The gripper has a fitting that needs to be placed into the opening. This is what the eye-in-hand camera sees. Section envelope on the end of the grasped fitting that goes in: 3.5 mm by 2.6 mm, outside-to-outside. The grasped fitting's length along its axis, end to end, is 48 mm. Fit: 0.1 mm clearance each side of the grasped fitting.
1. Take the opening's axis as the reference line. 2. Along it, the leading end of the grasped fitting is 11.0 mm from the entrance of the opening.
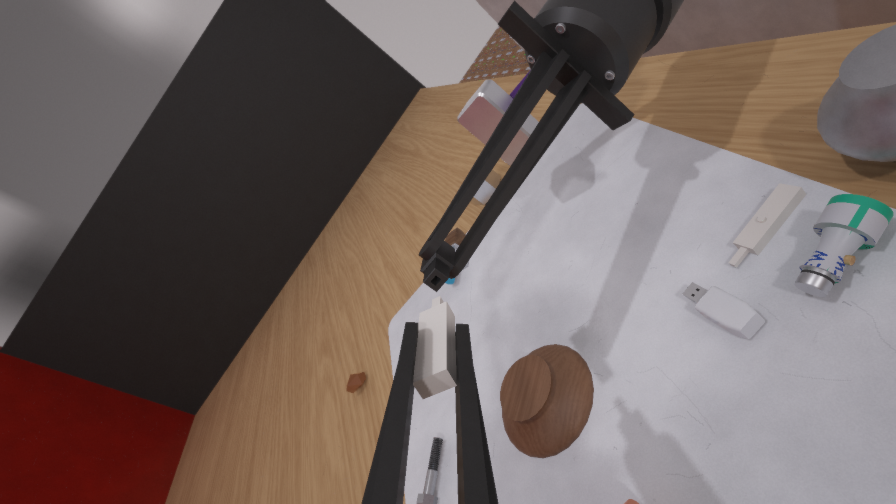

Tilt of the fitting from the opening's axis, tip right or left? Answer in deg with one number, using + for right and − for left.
-2
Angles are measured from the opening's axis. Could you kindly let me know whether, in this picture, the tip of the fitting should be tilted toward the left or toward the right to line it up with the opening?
The tip should be tilted toward the right.
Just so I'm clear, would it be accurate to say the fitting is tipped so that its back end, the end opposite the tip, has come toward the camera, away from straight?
No
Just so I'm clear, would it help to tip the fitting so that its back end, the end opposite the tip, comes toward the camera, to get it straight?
Yes
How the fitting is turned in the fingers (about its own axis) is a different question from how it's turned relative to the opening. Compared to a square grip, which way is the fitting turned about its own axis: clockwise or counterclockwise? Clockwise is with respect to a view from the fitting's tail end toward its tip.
counterclockwise
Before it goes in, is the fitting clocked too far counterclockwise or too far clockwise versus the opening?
clockwise
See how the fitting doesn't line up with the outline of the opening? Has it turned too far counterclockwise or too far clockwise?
clockwise
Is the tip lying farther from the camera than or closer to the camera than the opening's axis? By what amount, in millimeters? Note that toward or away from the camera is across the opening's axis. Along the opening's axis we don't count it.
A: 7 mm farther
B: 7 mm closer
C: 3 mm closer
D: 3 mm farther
D
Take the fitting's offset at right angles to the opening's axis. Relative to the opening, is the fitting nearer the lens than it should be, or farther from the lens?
Farther
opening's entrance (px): x=435, y=280
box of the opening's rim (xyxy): [430, 275, 441, 285]
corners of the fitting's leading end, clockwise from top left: x=432, y=299, x=440, y=295, x=443, y=300, x=435, y=304
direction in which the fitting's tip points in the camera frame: [-0.02, -0.39, 0.92]
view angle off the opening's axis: 25°
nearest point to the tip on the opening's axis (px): x=434, y=292
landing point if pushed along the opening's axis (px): x=439, y=287
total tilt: 3°
